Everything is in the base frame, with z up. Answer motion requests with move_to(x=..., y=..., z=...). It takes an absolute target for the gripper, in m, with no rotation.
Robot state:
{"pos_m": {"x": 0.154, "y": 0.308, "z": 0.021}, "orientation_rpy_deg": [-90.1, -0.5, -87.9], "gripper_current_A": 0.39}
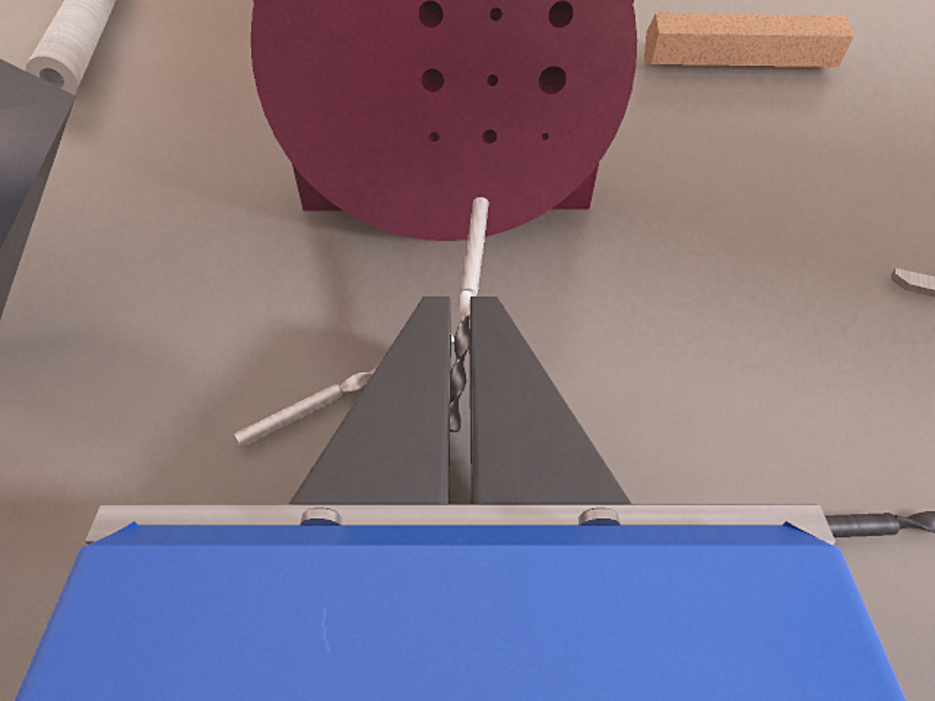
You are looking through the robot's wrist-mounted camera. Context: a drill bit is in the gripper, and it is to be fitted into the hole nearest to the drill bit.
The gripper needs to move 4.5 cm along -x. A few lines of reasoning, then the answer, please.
Now at {"x": 0.154, "y": 0.308, "z": 0.021}
Move by {"x": -0.045, "y": 0.000, "z": 0.000}
x: 0.154 - 0.045 = 0.109
y: 0.308 + 0.000 = 0.308
z: 0.021 + 0.000 = 0.021
So: move_to(x=0.109, y=0.308, z=0.021)
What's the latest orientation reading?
[-90.1, -0.5, -87.9]
